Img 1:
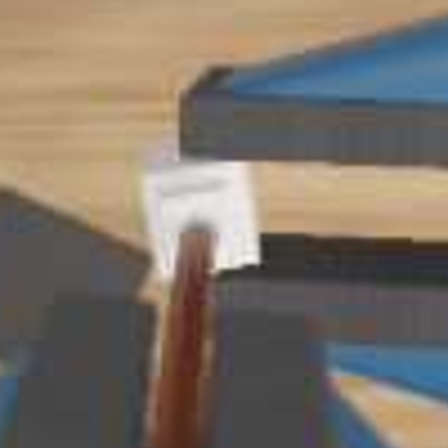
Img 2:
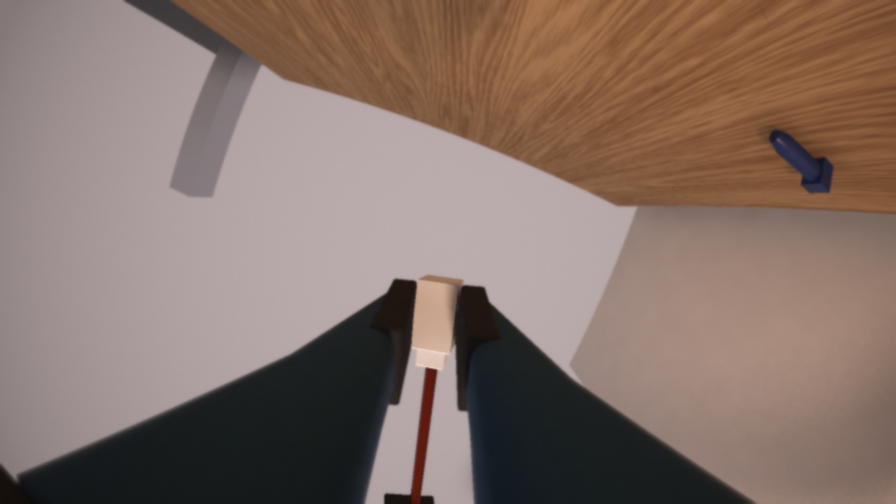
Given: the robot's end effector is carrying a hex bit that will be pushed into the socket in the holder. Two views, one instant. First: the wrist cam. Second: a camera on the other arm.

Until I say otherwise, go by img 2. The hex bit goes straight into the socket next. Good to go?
Yes. It's lined up and straight, so push it straight in.
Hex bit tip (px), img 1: (197, 238)
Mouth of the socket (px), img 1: (197, 234)
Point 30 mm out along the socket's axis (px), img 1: (188, 332)
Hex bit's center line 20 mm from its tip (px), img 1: (191, 298)
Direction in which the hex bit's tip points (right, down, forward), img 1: [-0.04, -0.19, 0.98]
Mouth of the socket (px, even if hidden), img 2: (431, 363)
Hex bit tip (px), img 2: (431, 367)
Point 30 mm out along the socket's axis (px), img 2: (421, 451)
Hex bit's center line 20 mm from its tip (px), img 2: (424, 427)
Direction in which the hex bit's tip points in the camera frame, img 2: [0.13, -0.99, -0.06]
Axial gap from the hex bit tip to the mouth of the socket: 1.2 mm
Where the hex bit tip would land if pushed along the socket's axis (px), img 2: (432, 363)
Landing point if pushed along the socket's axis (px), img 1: (198, 235)
